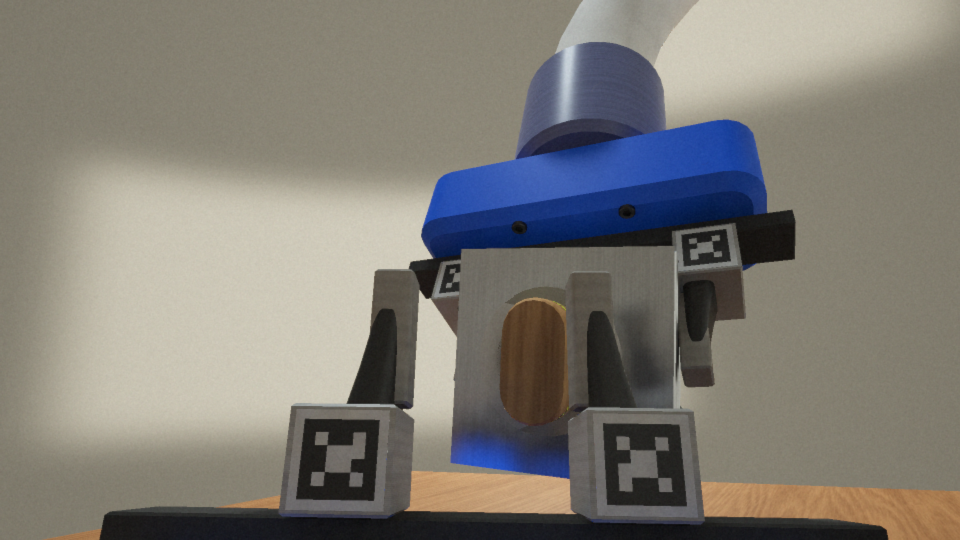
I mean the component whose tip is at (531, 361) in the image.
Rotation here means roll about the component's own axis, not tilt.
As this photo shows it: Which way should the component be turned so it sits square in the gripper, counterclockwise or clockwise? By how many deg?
Counterclockwise, 6°
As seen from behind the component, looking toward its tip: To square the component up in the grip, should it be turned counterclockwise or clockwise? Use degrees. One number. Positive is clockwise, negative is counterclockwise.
6
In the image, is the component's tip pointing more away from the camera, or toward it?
Toward
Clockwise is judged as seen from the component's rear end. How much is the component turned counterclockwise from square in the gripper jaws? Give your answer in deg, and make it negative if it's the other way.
6
